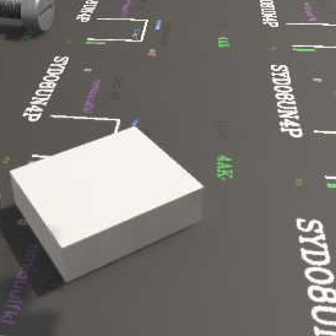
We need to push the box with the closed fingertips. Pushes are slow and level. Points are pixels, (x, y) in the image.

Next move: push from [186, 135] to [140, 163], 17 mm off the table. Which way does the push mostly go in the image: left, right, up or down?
left

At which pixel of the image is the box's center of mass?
[104, 195]

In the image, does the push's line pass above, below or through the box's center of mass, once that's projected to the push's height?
Through it

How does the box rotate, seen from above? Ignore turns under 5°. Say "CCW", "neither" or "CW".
neither
